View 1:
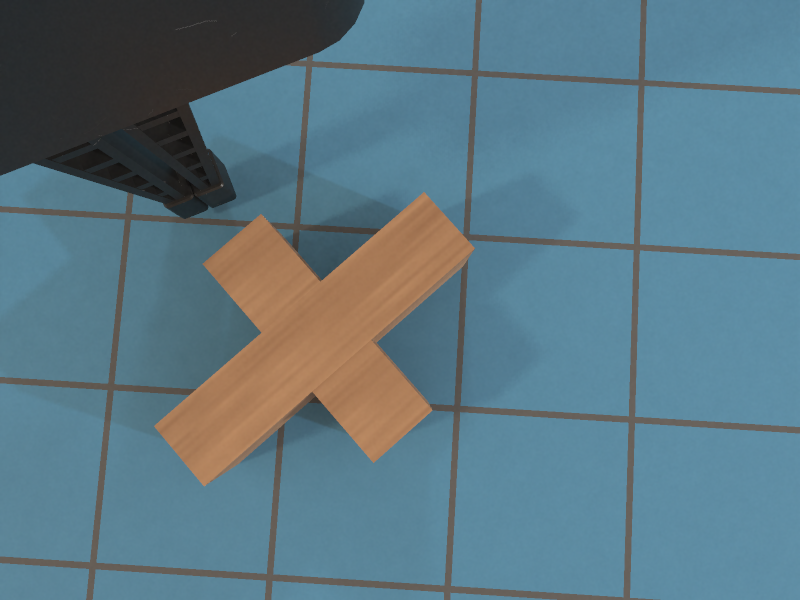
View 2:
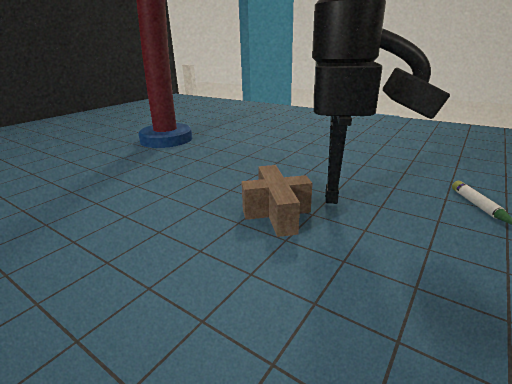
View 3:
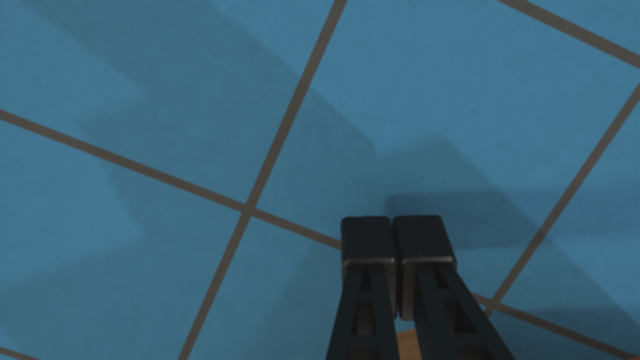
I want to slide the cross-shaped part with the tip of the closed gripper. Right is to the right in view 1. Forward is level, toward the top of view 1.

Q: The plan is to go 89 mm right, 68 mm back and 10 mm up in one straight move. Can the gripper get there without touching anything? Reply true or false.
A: false
